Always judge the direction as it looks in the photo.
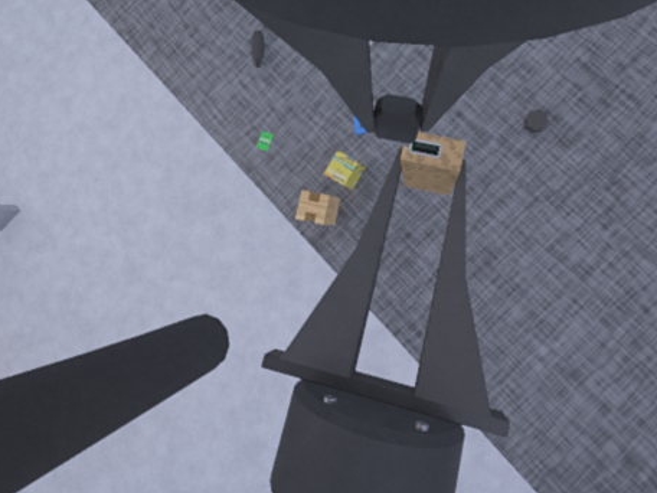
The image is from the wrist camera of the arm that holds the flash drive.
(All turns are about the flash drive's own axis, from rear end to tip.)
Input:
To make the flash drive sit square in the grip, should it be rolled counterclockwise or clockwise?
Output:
Counterclockwise
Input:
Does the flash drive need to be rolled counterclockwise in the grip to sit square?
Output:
Yes
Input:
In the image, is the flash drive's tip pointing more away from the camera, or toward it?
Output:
Away
